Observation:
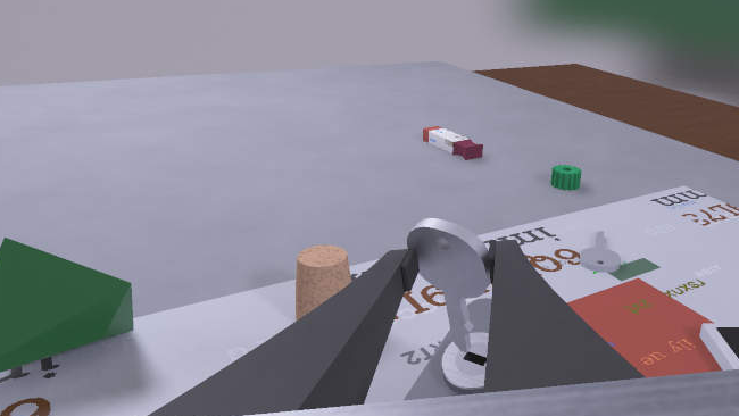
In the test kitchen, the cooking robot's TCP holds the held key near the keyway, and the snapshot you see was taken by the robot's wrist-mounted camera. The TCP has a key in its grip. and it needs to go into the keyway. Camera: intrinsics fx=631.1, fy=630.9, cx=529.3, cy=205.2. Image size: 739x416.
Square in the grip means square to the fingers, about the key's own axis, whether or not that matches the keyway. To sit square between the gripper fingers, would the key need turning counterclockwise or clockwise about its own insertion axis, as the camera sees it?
Counterclockwise
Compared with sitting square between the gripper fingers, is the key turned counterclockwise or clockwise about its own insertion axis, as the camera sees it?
Clockwise
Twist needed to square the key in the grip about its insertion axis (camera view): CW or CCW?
CCW
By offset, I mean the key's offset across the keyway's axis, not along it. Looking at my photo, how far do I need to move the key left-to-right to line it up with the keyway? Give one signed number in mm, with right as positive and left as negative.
+2.2 mm
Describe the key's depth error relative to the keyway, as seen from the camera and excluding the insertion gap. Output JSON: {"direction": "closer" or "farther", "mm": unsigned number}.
{"direction": "closer", "mm": 4.8}
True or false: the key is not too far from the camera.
True
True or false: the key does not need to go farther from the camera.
False
